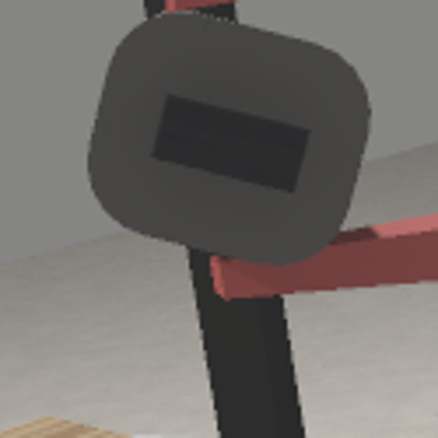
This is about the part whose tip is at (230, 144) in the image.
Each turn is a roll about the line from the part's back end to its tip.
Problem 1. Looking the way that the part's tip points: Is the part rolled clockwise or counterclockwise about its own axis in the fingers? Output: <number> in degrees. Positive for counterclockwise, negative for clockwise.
23.8
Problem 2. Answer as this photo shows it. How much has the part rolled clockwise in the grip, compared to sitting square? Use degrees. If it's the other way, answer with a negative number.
23.8
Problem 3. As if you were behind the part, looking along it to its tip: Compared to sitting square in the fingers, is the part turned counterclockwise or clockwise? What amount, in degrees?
Counterclockwise, 23.8 degrees
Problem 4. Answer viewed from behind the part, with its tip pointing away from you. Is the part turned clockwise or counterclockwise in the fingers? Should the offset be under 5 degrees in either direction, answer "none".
Counterclockwise
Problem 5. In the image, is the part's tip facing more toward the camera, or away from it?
Toward
